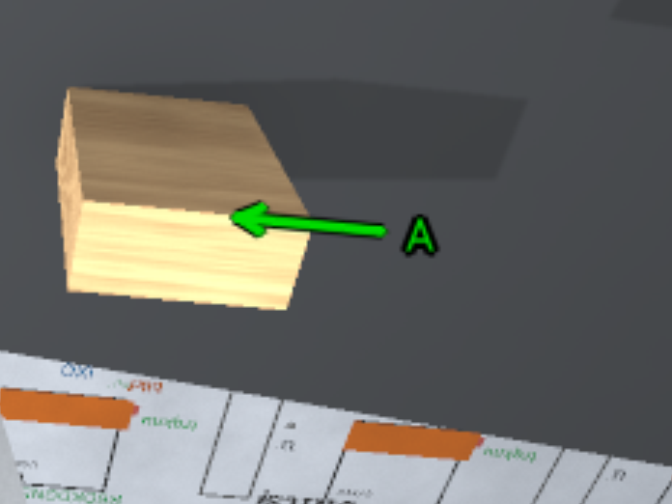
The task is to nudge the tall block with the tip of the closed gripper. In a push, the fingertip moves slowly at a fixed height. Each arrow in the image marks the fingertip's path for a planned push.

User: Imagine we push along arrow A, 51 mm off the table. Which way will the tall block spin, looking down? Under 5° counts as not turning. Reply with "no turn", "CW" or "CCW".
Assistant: no turn
